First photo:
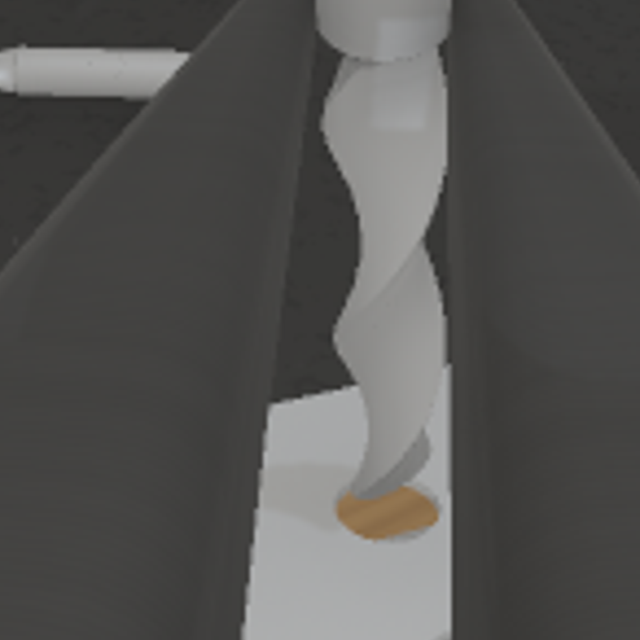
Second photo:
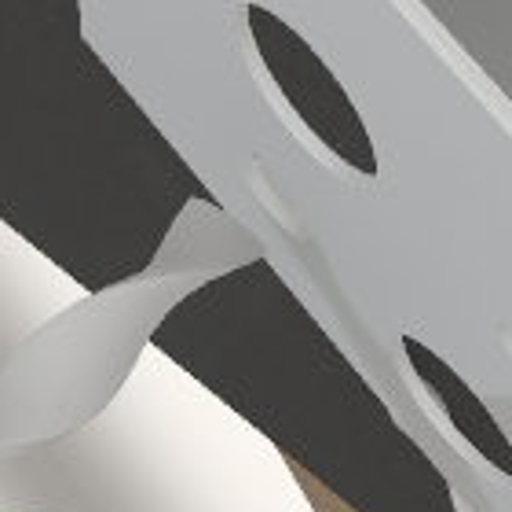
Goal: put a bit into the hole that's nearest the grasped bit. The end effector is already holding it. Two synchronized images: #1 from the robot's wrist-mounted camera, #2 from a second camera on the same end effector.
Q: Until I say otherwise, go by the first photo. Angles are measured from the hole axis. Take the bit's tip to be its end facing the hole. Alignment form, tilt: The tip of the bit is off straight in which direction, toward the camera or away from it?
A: The tip is off straight by 13° away from the camera.

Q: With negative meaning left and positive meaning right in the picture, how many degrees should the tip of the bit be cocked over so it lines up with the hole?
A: -3°

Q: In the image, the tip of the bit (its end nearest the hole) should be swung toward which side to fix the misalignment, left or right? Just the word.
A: left
